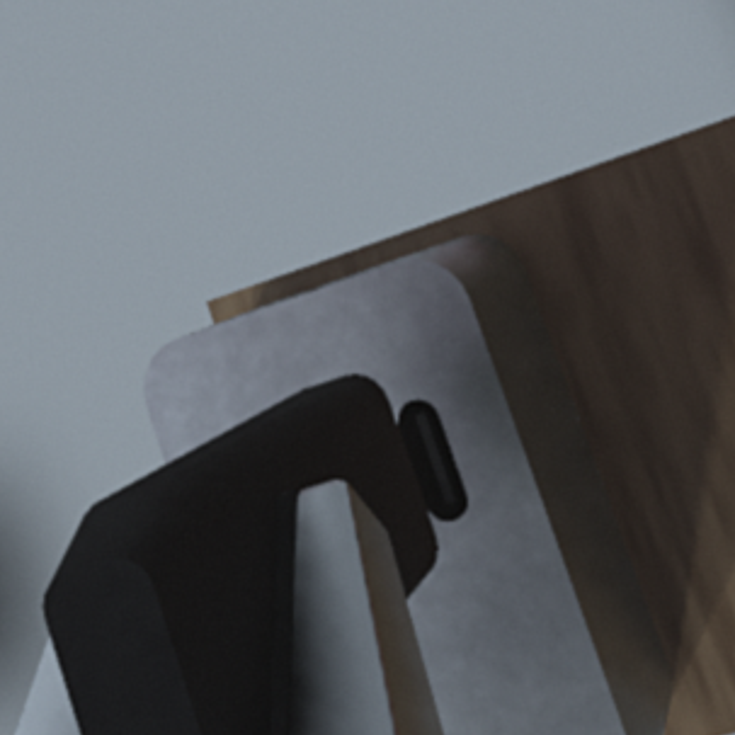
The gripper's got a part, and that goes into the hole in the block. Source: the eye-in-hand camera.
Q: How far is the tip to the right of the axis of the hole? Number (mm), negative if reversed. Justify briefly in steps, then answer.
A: Tip at (390, 457), hole at (432, 460)
Gap along the axis ≈ 9.6 mm
Pushed straight in, it lands at (424, 428)
Its miss has a component of 8.0 px to the left
Scale that way ≈ 13.54 px/mm
Offset = 8.0 / 13.54 = 0.6 mm
Answer: -0.6
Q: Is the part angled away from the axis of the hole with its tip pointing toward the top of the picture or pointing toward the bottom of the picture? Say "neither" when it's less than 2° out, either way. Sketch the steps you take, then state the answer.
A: Tip at (390, 457)
30 mm back along its center line: (228, 591)
If it were straight, that would be at (229, 594)
The difference has a component of 3.5 px toward the top of the picture
At about 21.04 px/mm, that's 3.5 / 21.04 = 0.2 mm
Its tail end leans asin(0.2 / 30) = 0° that way
Answer: neither
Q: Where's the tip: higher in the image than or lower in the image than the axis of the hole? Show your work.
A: Tip at (390, 457), hole at (432, 460)
Gap along the axis ≈ 9.6 mm
Pushed straight in, it lands at (424, 428)
Its miss has a component of 31.7 px toward the top of the picture
Scale that way ≈ 13.92 px/mm
Offset = 31.7 / 13.92 = 2.3 mm
Answer: Higher
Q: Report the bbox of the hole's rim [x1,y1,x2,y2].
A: [398, 399, 467, 522]
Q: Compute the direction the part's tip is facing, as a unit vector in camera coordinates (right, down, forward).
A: [0.31, 0.03, 0.95]
